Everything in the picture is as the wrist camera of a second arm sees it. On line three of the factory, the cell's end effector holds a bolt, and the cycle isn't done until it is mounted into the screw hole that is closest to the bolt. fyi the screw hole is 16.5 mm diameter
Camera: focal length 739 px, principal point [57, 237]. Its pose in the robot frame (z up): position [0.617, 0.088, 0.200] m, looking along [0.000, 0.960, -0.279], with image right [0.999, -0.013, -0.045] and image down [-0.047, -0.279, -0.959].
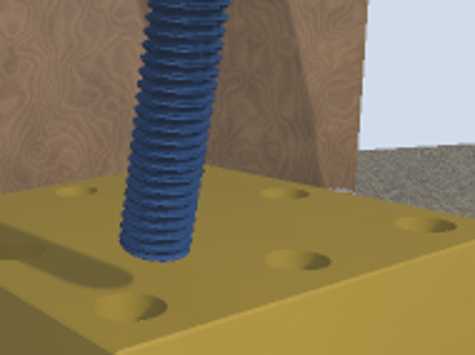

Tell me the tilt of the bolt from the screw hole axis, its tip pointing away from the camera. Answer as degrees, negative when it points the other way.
9
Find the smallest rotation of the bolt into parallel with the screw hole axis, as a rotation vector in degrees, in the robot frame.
[-10, -6, 0]
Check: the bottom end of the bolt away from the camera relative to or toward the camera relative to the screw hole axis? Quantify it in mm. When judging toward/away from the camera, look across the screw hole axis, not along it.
4.5 mm away
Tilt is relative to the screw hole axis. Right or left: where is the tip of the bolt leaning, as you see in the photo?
left
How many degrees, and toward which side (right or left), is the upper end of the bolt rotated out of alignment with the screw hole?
7° to the right
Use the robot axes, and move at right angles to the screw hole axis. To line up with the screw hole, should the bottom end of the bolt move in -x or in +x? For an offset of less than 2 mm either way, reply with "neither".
-x
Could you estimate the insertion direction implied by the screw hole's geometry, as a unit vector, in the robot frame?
[0.00, 0.00, -1.00]
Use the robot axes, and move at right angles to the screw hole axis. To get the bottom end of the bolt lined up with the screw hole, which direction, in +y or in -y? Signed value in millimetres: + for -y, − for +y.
3.8
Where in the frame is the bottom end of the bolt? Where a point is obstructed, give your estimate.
[154, 246]
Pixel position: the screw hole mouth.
[128, 306]
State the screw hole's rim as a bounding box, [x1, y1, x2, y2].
[90, 293, 167, 321]
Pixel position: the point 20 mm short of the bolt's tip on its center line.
[166, 159]
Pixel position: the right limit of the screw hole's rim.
[167, 306]
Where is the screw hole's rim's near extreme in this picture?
[128, 321]
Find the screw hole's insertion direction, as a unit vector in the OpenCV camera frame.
[0.04, 0.96, 0.28]
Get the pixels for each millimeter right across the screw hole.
4.6
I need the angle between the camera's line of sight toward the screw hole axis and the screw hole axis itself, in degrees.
68
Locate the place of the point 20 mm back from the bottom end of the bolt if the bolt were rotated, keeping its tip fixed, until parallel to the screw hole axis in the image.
[153, 154]
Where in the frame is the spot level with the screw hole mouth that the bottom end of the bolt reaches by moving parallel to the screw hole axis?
[154, 298]
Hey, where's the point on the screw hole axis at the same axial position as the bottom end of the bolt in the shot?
[127, 252]
